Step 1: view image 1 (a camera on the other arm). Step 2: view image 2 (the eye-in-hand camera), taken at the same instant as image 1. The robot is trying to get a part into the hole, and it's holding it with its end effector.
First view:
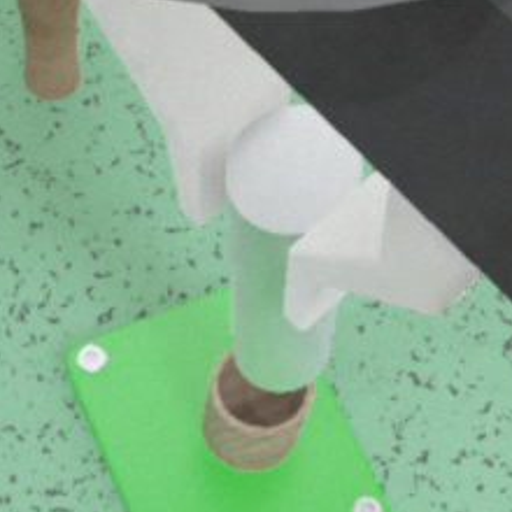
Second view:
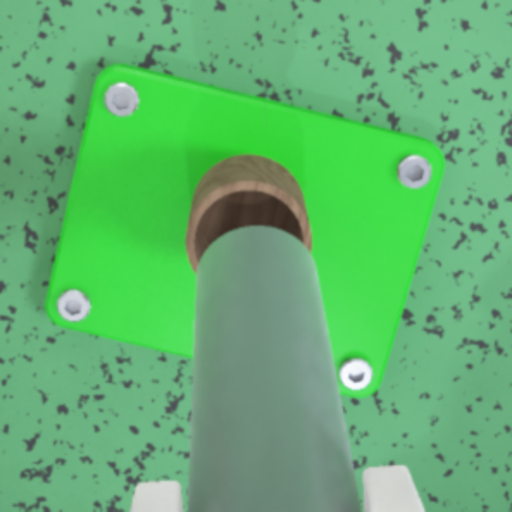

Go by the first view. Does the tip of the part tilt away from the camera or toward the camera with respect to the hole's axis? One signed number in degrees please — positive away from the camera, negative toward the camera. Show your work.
If it were straight, the part would be seen about 29° from end-on
It's seen about 20° from end-on
Its rear end leans 29 - 20 = 9° toward the camera, so its tip points away from the camera
Answer: 9
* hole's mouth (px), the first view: (262, 385)
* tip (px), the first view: (281, 345)
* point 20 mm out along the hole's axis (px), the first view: (277, 335)
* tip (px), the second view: (256, 279)
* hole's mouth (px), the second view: (248, 243)
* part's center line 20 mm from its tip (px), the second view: (263, 364)
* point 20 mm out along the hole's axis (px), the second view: (249, 287)
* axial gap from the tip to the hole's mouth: 17.8 mm
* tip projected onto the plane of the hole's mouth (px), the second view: (255, 240)
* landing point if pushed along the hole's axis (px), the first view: (267, 388)
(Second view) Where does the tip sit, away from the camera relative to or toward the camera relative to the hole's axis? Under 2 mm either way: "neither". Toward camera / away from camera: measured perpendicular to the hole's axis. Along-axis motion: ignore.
neither
